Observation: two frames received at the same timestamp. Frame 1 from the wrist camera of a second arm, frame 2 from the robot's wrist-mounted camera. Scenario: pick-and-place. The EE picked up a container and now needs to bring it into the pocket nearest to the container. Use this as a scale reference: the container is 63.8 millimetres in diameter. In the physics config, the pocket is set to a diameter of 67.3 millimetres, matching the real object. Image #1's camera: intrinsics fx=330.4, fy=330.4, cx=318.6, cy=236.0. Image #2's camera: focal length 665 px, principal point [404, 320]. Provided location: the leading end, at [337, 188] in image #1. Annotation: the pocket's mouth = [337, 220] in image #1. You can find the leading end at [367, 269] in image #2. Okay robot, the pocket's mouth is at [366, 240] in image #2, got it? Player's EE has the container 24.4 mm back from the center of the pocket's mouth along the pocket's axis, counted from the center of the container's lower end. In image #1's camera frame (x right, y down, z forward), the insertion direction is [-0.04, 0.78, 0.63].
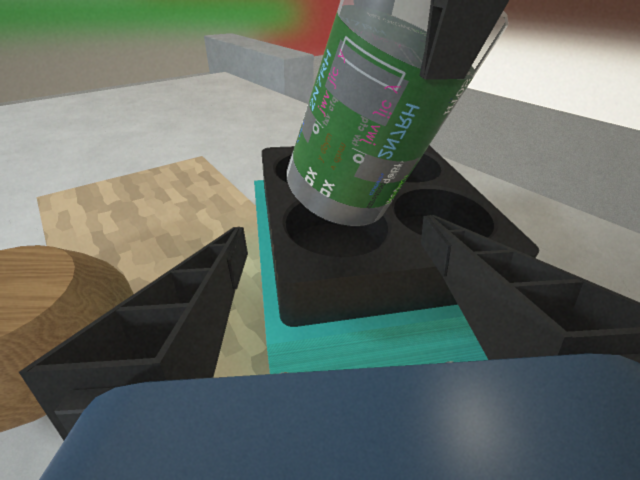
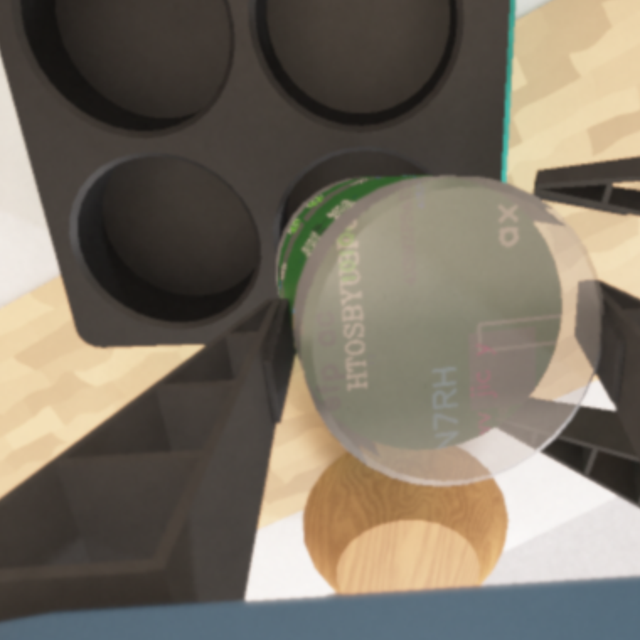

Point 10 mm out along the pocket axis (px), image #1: [338, 207]
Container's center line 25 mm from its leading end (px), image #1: [352, 155]
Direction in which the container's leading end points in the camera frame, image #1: [-0.31, 0.64, 0.71]
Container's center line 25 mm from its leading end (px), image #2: [381, 279]
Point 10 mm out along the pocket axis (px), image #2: [366, 249]
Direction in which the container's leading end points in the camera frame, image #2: [-0.23, -0.20, 0.95]
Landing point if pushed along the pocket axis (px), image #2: [368, 245]
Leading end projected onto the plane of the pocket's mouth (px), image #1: [334, 221]

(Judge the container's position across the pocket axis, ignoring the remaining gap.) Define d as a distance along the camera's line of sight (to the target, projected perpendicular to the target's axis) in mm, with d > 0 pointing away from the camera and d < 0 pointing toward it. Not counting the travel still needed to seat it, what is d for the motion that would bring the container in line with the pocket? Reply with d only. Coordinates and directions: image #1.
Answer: 1.1

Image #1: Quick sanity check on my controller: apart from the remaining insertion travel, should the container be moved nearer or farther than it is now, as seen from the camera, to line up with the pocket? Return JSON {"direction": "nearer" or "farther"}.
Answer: {"direction": "farther"}

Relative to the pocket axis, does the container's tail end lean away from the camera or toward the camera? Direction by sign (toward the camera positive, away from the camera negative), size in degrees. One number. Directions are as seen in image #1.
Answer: +7

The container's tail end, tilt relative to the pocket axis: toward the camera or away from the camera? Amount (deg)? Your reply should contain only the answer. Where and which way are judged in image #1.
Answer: 7 deg toward

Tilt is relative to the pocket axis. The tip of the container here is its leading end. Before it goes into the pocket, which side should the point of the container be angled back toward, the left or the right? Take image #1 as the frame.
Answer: It should be angled back toward the right.

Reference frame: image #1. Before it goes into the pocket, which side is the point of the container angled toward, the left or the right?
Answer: It's angled toward the left.

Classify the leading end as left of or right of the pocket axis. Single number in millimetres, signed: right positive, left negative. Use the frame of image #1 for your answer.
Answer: -1.7
